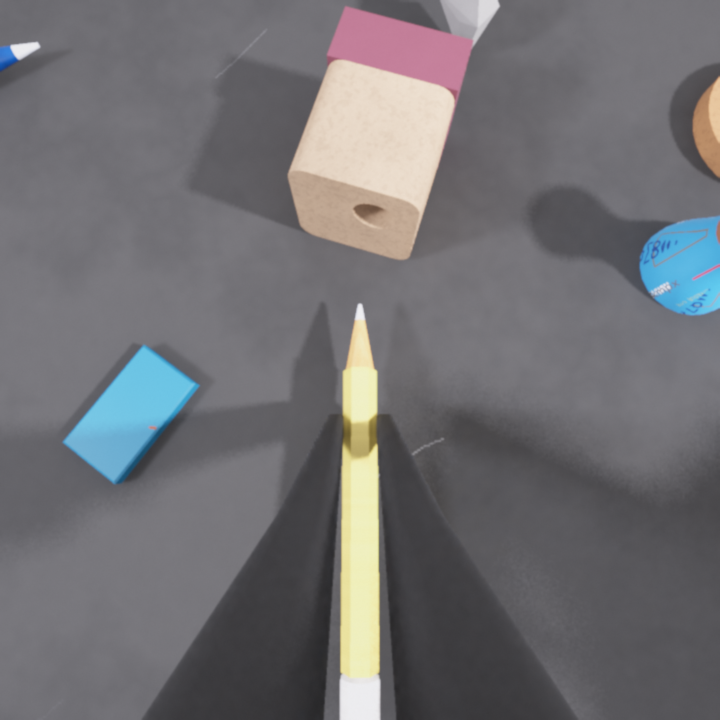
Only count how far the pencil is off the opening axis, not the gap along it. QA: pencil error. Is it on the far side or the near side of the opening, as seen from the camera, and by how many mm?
Far side, 12.8 mm
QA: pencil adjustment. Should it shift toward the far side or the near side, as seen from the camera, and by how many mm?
Near side, 12.8 mm
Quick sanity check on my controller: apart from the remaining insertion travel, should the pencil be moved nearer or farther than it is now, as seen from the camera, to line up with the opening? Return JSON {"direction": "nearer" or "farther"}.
{"direction": "nearer"}
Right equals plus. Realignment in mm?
-3.9 mm
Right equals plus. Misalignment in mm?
3.9 mm
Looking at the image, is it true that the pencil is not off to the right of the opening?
No
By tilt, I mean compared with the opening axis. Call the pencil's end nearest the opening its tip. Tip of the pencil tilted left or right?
Left
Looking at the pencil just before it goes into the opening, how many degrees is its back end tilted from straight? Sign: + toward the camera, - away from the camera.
+7°
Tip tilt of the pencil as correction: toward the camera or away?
As correction, the tip should be tilted 7° toward the camera.
